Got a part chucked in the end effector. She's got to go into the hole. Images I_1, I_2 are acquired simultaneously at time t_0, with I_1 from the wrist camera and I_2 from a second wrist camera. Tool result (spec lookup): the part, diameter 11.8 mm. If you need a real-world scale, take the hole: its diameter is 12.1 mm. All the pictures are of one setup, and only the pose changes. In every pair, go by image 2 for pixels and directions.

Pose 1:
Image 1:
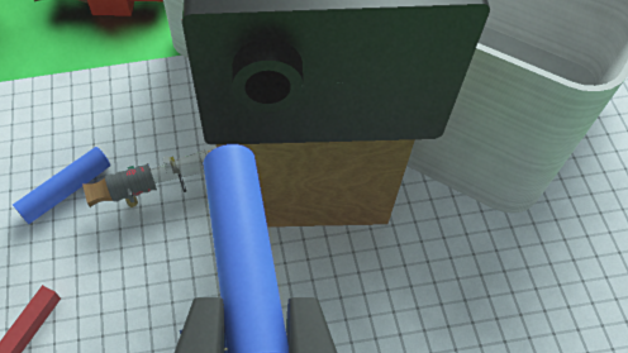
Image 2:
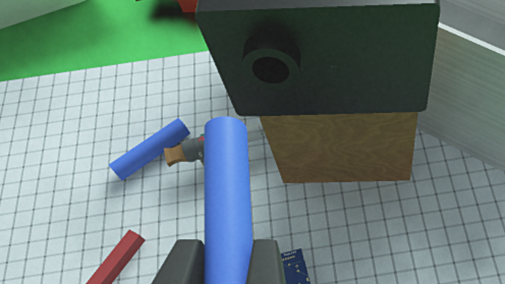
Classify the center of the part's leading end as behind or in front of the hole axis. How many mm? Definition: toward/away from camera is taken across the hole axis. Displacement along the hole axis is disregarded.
4.7 mm in front

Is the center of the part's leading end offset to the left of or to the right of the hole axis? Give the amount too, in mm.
11.0 mm left

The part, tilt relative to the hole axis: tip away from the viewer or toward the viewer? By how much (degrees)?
4° away

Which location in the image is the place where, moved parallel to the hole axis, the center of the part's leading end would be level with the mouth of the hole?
[236, 52]

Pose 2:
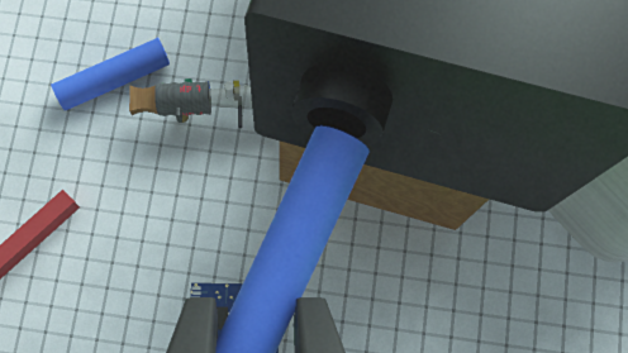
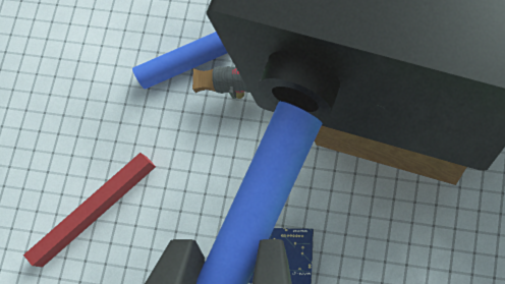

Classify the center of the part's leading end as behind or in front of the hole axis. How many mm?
0.9 mm behind

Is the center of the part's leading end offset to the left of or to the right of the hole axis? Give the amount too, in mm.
2.3 mm right

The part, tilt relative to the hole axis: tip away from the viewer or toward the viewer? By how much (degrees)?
11° toward

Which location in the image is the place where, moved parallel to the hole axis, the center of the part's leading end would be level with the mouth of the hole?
[303, 104]

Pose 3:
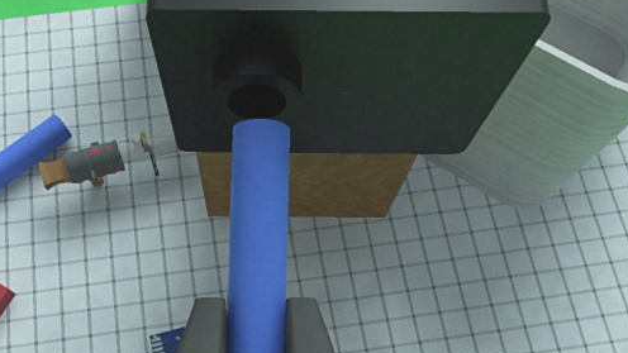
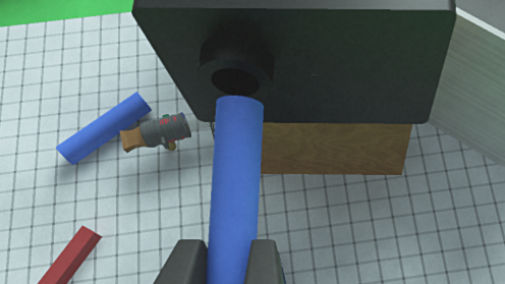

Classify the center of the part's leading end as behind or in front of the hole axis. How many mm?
2.2 mm behind

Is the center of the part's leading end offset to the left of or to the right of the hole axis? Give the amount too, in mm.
1.7 mm right

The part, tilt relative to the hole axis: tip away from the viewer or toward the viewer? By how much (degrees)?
12° toward

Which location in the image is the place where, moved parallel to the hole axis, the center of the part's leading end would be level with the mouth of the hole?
[241, 88]

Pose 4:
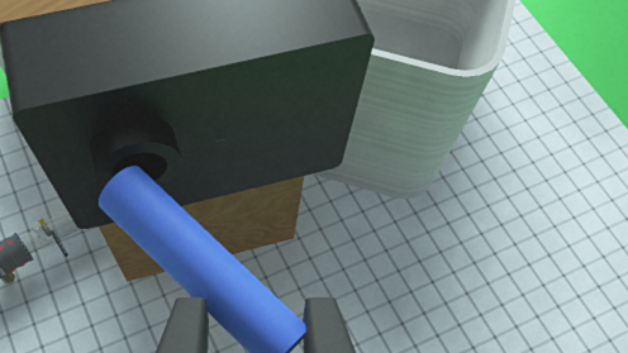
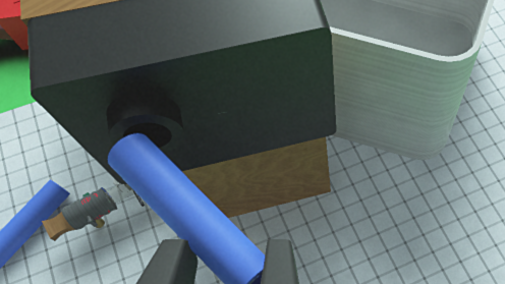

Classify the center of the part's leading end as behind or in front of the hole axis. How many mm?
0.1 mm in front

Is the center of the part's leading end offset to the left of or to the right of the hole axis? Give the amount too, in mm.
5.1 mm left

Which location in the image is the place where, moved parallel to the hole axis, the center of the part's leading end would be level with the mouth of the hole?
[126, 137]
